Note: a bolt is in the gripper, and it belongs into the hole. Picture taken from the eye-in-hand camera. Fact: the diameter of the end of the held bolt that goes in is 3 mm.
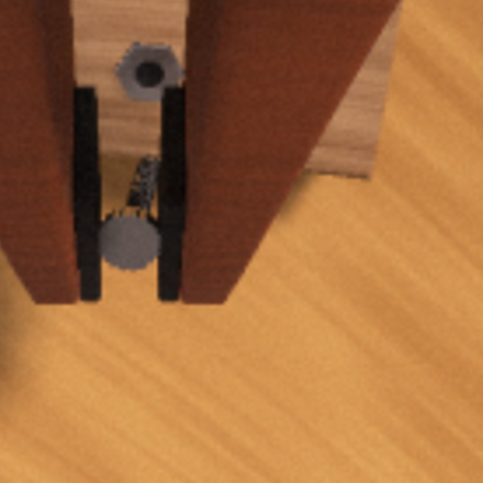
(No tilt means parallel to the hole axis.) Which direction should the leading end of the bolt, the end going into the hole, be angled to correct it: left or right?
left

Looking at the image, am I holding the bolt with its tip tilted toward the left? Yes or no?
No

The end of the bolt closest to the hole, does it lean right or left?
It leans right.

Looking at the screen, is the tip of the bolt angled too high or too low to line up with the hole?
Too high

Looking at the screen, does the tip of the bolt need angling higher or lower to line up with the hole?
Lower

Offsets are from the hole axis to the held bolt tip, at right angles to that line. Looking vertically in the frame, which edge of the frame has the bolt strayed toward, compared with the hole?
The bottom edge

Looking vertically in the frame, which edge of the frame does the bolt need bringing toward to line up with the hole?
The top edge

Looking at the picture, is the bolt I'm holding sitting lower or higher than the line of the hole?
lower
